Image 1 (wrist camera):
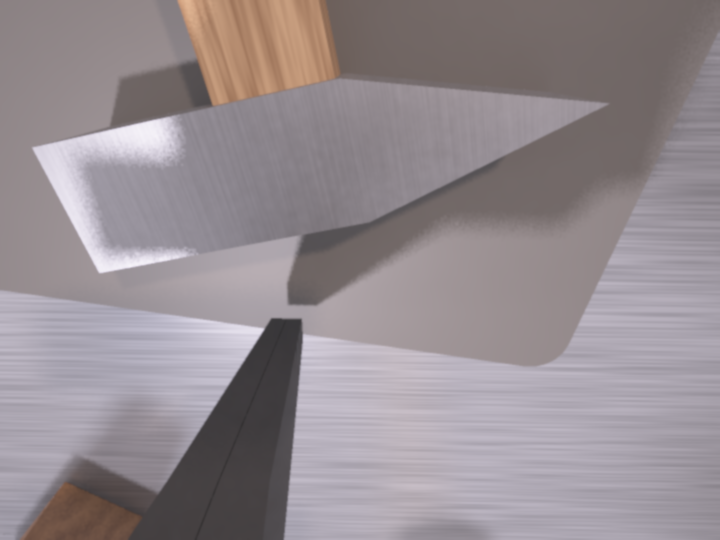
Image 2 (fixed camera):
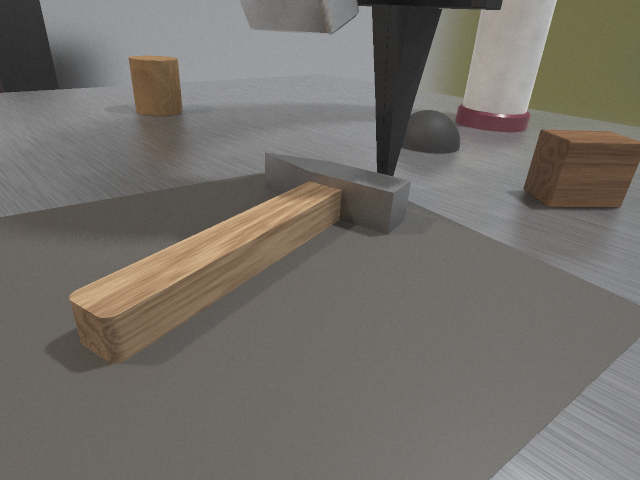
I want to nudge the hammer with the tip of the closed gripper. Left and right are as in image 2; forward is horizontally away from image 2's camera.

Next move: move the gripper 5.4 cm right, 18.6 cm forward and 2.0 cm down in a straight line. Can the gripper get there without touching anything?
No.
